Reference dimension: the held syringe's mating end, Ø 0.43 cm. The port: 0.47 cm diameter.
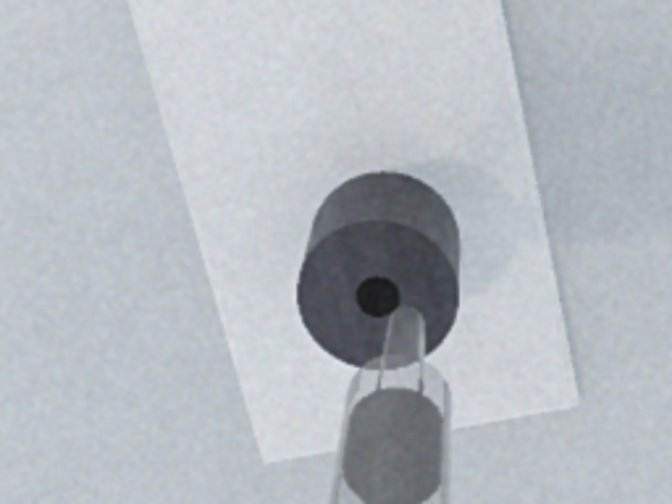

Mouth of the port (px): (378, 297)
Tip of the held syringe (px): (406, 322)
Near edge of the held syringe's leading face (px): (408, 306)
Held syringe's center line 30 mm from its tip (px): (393, 467)
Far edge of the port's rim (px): (375, 317)
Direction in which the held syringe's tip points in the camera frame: [-0.01, -0.40, 0.91]
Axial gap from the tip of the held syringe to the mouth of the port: 6.3 mm
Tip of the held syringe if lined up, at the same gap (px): (374, 321)
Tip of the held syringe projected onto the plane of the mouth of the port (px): (408, 297)
